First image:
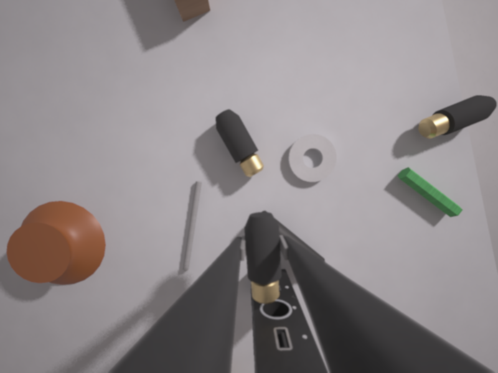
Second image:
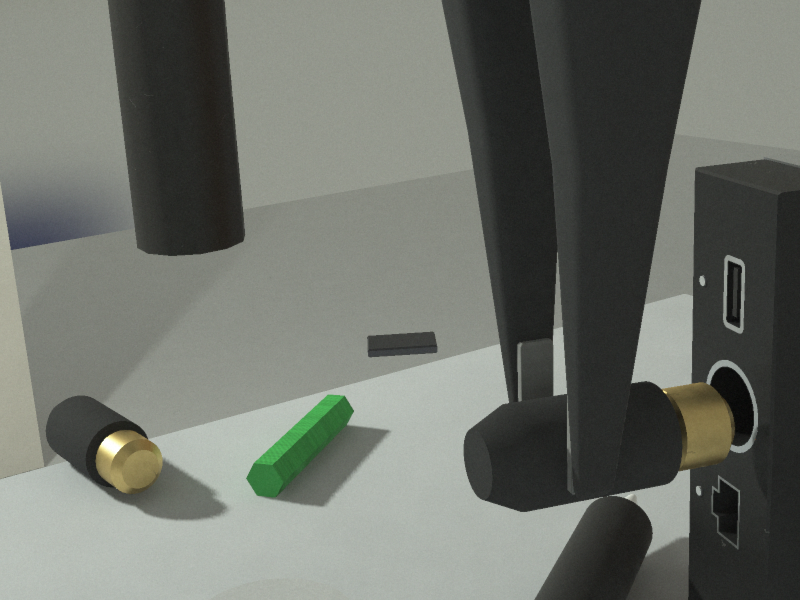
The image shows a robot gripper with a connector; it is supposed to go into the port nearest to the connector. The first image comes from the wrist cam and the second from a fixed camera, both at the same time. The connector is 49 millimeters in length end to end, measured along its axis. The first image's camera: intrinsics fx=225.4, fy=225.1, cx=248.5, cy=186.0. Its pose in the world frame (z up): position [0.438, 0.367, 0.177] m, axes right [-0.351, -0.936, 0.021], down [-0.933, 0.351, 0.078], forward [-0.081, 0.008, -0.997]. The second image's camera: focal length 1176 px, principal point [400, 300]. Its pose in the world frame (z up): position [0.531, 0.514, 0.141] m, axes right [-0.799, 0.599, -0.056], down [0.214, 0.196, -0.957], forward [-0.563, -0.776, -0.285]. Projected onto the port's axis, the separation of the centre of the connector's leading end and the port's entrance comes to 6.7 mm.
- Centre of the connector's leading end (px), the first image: [265, 298]
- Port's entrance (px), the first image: [275, 308]
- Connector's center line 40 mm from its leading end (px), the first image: [261, 230]
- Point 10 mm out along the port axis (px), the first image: [275, 292]
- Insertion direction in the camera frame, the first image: [0.02, 1.00, 0.08]
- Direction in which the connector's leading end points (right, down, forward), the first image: [0.06, 0.99, 0.11]
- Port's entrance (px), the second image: [731, 406]
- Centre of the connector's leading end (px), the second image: [717, 421]
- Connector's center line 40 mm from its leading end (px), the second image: [525, 455]
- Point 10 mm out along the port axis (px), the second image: [685, 414]
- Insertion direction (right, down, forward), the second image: [0.95, -0.14, 0.27]
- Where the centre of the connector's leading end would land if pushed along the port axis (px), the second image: [748, 415]
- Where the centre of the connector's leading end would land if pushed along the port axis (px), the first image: [265, 309]
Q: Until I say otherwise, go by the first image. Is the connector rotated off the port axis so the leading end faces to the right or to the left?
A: Right
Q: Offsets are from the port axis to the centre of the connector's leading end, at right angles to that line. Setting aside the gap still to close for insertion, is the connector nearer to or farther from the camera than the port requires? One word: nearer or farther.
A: nearer
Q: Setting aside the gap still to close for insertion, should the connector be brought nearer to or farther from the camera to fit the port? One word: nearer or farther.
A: farther
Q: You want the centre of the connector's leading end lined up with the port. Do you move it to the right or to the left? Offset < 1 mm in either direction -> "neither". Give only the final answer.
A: Right
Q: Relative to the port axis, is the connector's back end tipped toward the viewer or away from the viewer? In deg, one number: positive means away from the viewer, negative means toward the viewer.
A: -2
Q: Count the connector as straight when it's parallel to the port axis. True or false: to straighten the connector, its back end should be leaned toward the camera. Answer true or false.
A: false
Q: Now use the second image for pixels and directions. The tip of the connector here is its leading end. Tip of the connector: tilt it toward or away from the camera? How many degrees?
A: Toward, 3°
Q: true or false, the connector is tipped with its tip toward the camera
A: false
